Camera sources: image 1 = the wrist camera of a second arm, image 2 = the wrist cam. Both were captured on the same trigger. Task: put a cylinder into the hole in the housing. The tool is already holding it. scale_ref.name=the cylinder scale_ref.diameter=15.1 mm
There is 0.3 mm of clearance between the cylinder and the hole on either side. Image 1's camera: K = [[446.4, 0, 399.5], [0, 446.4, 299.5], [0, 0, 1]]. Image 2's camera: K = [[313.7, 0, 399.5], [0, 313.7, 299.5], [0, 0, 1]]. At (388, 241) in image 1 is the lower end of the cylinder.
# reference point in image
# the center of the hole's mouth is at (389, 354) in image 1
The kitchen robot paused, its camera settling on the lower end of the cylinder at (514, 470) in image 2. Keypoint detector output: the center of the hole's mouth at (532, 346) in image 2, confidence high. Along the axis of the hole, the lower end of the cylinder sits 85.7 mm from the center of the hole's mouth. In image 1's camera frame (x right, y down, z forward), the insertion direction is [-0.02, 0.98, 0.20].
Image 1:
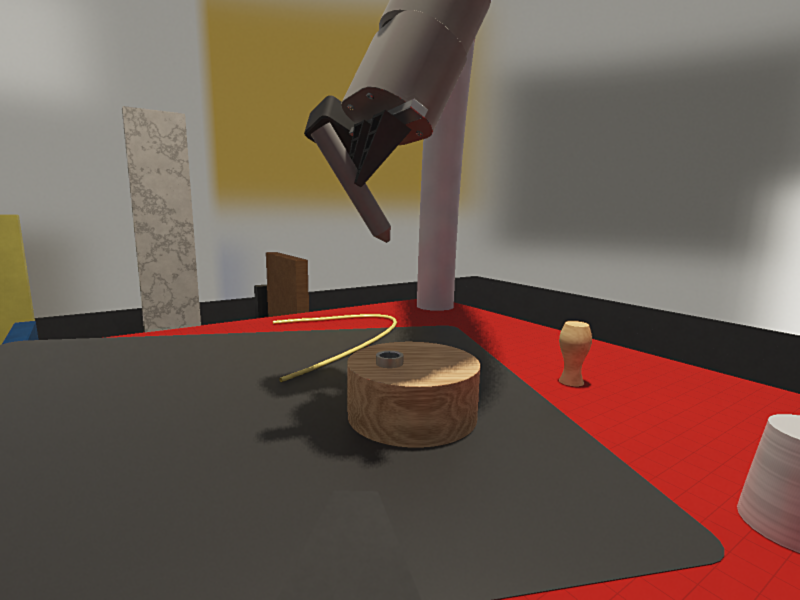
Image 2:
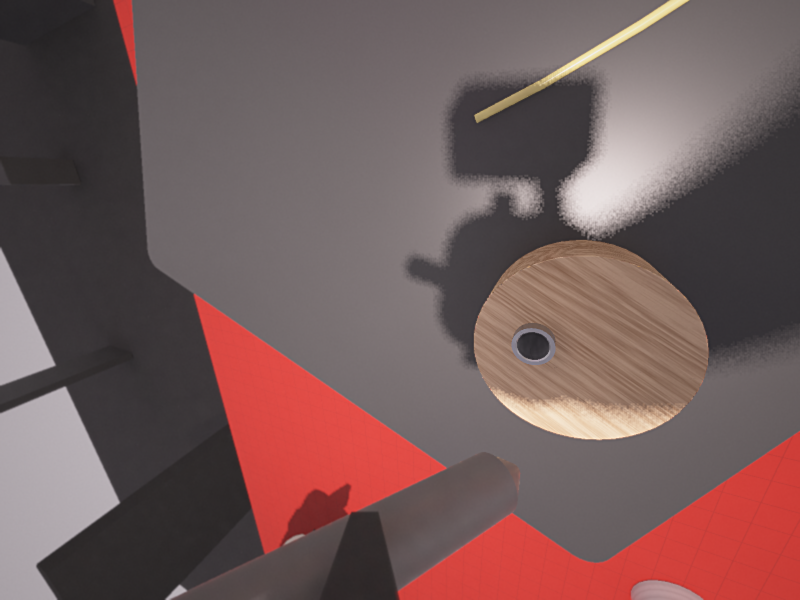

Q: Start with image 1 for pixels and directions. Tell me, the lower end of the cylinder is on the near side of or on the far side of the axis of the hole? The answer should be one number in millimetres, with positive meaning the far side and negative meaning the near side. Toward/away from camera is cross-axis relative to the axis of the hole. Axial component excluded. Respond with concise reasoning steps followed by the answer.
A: Image 1: tip at (388, 241), hole at (389, 354)
Image 2: tip at (514, 470), hole at (532, 346)
Let g be the gap along the axis, d the offset away from image 1's camera, and s the offset to the right in image 1
s ≈ -2.0 mm
In image 1 it looks 82.5 mm out along the axis: 0.95 g + 0.32 d = 82.5
In image 2 it looks 34.7 mm out along the axis: 0.45 g - 0.76 d + 0.46 s = 34.7
Solving: g = 85.6 mm, d = 3.8 mm
=> 3.8

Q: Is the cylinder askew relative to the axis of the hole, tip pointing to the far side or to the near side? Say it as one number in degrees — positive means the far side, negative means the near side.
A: 10

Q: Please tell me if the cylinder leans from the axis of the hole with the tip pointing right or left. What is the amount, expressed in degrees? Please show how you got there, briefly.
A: Tip at (388, 241)
50 mm back along its center line: (351, 180)
If it were straight, that would be at (389, 170)
The difference has a component of 36.8 px left
At about 1.42 px/mm, that's 36.8 / 1.42 = 25.9 mm
Its back end leans asin(25.9 / 50) = 31° that way, so its tip points right
=> 31 degrees right
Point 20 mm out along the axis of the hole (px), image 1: (389, 329)
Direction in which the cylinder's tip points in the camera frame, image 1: [0.50, 0.80, 0.32]
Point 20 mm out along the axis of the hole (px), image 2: (529, 366)
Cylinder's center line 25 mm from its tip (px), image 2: (447, 508)
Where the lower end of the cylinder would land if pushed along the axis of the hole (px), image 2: (534, 339)
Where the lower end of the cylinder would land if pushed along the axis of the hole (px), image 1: (387, 353)

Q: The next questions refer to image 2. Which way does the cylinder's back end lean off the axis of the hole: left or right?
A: Left

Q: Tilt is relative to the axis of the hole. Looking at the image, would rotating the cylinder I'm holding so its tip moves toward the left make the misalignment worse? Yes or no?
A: No
